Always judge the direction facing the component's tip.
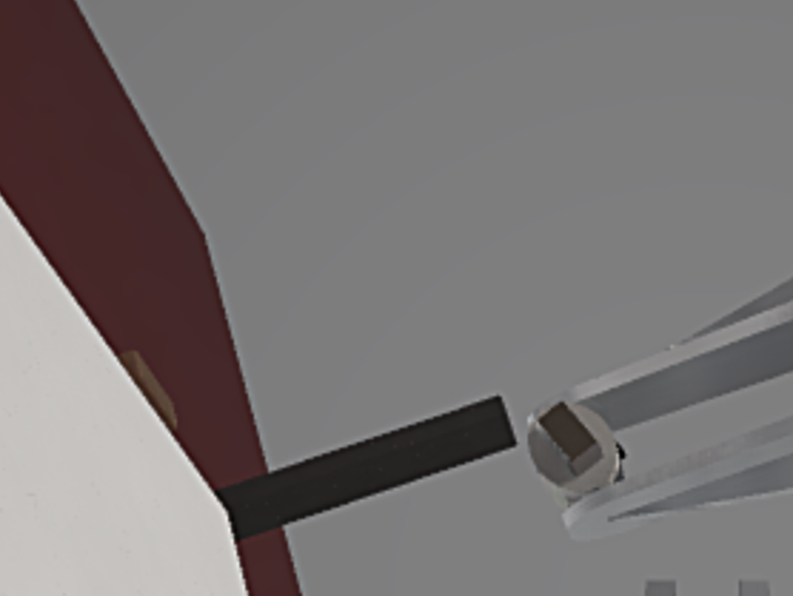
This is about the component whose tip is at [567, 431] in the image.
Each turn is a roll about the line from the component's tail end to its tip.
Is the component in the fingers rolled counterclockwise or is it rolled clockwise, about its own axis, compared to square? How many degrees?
Counterclockwise, 19 degrees
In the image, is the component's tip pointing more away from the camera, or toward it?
Toward
